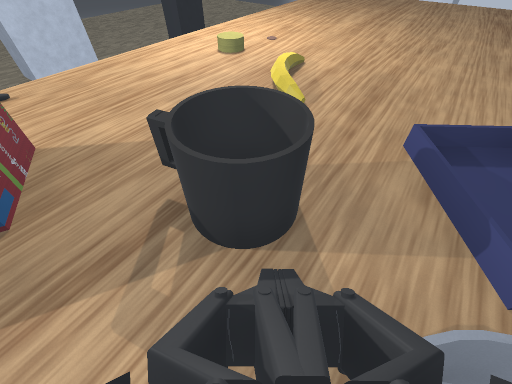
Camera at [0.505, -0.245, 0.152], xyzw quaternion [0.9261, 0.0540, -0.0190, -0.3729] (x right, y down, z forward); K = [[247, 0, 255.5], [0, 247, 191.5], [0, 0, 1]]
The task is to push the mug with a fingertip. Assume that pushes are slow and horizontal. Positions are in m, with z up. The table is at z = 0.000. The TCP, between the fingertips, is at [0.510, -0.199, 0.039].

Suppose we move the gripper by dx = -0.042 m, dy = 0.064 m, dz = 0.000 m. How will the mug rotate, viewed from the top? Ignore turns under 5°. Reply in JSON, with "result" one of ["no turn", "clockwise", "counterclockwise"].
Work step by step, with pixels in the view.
The push goes from [277, 292] to [218, 186].
In the view, it goes mostly up.
The center of mass is at [236, 171]. Projected to the push's height, it's at [235, 163].
The push's line passes left of the center of mass.
Pushing up, left of the center of mass, turns it clockwise.
Answer: {"result": "clockwise"}

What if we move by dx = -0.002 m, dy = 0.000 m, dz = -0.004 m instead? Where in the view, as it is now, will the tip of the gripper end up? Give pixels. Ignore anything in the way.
[273, 295]

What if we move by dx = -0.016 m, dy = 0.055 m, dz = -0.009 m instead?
[256, 209]

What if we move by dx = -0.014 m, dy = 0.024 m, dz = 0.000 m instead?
[252, 244]

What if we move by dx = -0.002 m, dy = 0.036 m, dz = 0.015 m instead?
[279, 210]

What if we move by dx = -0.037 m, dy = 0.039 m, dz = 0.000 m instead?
[215, 217]
